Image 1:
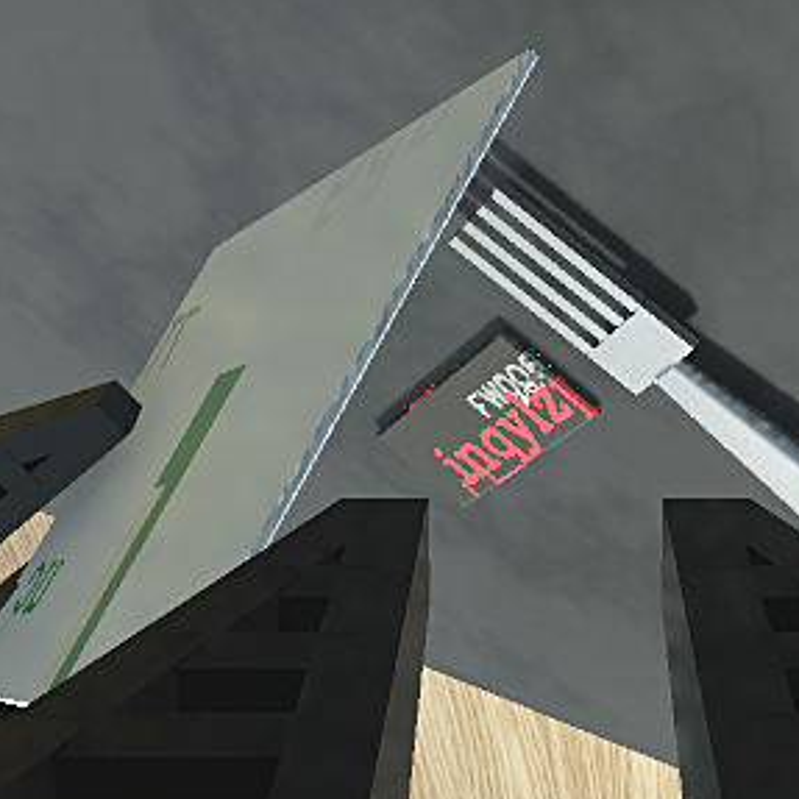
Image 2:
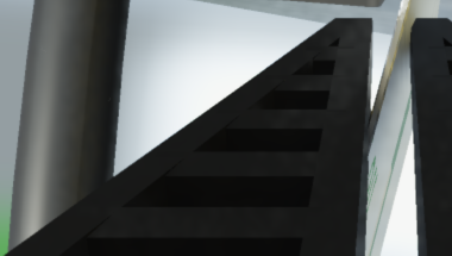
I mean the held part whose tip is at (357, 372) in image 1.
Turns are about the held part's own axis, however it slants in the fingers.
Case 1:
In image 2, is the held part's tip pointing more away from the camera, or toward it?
Away
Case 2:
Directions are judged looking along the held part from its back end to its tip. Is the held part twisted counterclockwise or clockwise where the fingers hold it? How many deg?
Clockwise, 15°
